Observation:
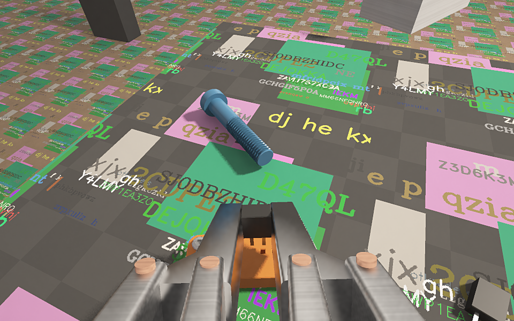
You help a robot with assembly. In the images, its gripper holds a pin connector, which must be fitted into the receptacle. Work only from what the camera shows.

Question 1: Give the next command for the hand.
Swing the pin connector's upper end 2.7 degrees to the near side, pivoting on its tip. Shift the pin connector 4 mm right and 1 mm to the near side. Then slide it straight in.
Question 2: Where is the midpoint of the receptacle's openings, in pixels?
(268, 251)
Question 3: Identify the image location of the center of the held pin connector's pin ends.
(258, 243)
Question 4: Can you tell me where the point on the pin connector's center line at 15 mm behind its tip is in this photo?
(256, 224)
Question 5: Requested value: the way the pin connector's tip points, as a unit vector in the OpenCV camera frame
[0.03, 0.72, 0.69]
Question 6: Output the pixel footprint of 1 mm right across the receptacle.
2.3
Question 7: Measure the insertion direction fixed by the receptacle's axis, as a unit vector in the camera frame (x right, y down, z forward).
[0.03, 0.69, 0.72]
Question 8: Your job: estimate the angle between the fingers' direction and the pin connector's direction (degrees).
57.2
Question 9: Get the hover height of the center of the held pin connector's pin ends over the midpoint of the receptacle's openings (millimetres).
4
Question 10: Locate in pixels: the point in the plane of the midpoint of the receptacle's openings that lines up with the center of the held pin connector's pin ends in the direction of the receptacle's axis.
(258, 248)
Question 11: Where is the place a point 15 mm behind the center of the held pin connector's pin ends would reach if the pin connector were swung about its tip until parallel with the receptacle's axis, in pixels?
(257, 225)
